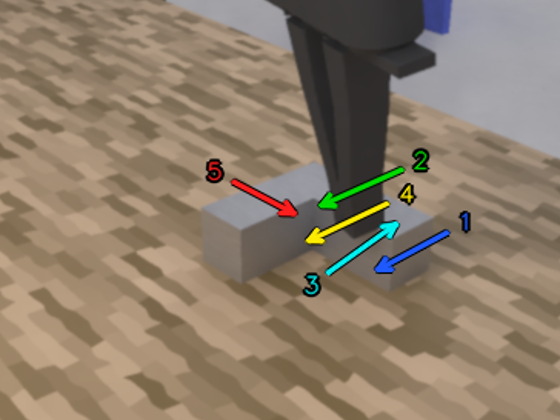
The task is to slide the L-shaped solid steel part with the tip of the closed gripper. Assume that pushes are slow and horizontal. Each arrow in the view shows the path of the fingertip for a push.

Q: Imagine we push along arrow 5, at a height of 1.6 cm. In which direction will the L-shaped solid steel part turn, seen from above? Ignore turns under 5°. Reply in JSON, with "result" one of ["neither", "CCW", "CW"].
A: {"result": "neither"}
